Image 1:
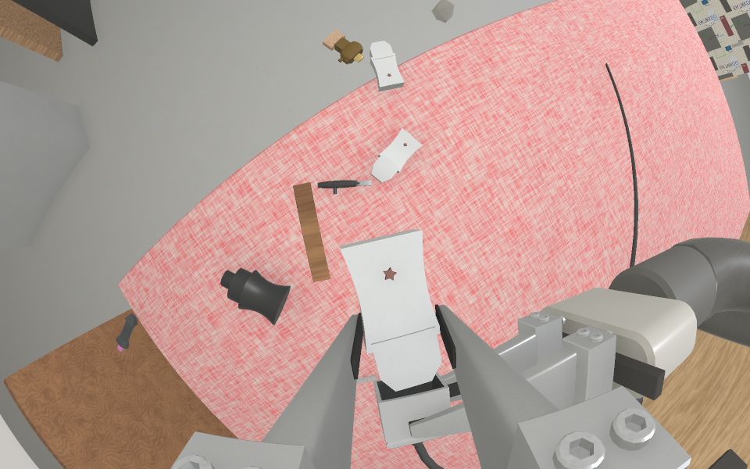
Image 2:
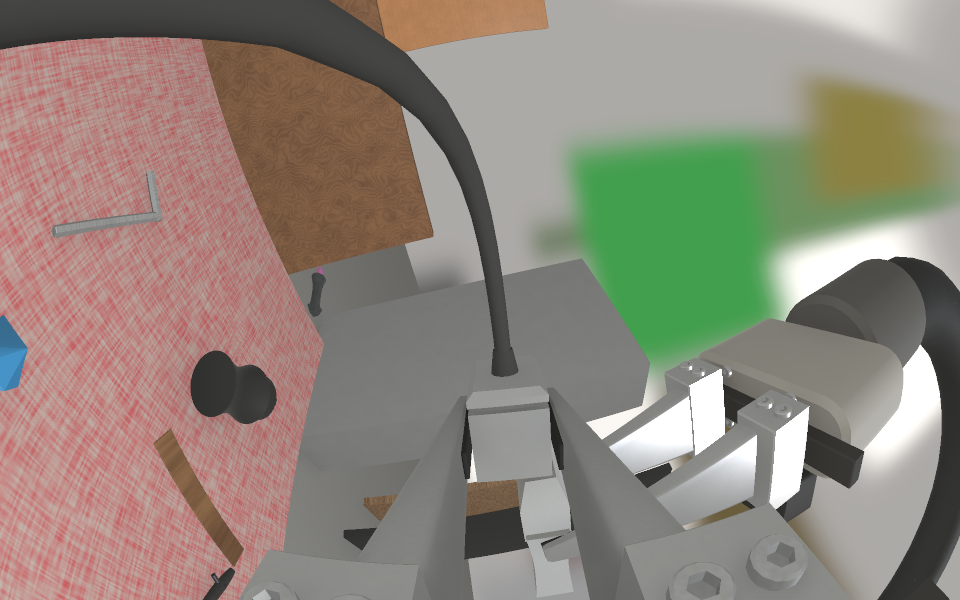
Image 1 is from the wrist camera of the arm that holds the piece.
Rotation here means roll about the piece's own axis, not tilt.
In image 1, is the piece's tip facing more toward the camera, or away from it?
Away

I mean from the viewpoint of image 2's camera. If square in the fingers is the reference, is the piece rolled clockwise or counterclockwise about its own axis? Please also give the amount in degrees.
Clockwise, 10°

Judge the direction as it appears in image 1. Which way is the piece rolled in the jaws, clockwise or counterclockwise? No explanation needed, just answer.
Counterclockwise

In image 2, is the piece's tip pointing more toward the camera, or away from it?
Toward

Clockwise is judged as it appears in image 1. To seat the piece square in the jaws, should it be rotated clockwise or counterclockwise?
Clockwise
